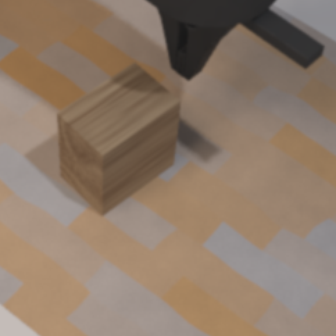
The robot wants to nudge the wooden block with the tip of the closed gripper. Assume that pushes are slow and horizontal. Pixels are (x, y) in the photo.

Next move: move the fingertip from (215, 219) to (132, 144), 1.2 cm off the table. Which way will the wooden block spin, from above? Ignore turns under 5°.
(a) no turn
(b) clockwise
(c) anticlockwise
c
